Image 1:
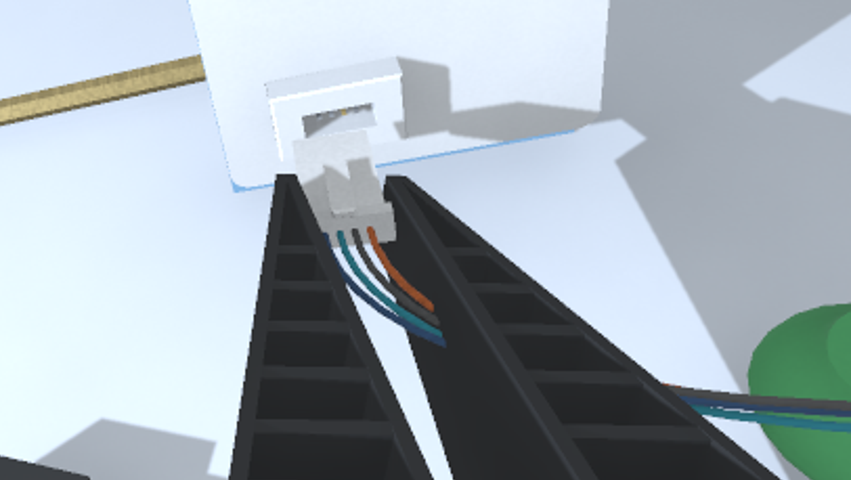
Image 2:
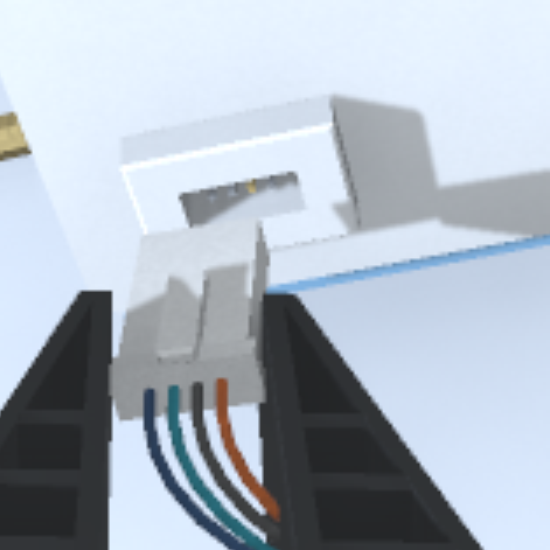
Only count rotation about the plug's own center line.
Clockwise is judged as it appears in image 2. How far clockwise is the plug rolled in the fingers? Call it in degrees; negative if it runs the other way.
-15

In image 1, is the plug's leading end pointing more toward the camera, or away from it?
away

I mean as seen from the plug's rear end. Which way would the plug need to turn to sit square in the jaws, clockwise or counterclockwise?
clockwise
